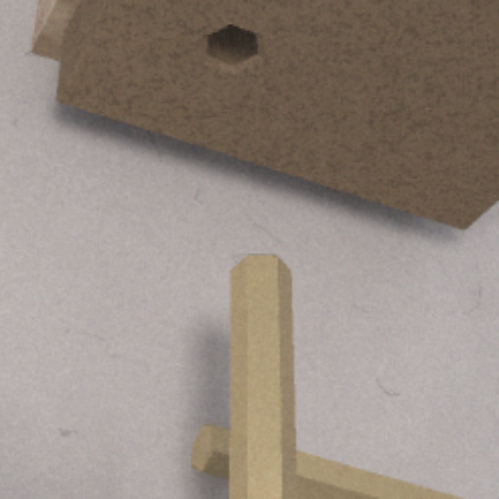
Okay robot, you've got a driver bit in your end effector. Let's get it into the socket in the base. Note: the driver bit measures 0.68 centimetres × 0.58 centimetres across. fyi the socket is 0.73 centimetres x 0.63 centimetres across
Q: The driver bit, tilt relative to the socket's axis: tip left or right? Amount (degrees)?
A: Right, 1 degree
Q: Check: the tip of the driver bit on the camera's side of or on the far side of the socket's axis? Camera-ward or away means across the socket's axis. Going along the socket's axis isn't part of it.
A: Far side
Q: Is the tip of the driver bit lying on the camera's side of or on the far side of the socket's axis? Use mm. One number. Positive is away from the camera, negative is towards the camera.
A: 4.0
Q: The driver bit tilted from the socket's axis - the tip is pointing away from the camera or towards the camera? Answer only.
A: Towards
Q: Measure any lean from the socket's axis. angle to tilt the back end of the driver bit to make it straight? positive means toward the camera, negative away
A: +2°
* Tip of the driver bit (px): [261, 266]
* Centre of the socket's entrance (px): [232, 49]
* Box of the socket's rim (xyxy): [206, 30, 257, 68]
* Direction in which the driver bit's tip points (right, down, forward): [0.03, -0.83, 0.56]
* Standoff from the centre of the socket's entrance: 30.4 mm
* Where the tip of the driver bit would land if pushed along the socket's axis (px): [252, 70]
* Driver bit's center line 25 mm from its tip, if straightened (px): [268, 475]
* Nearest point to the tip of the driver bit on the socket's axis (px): [238, 247]
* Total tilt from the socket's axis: 3 degrees
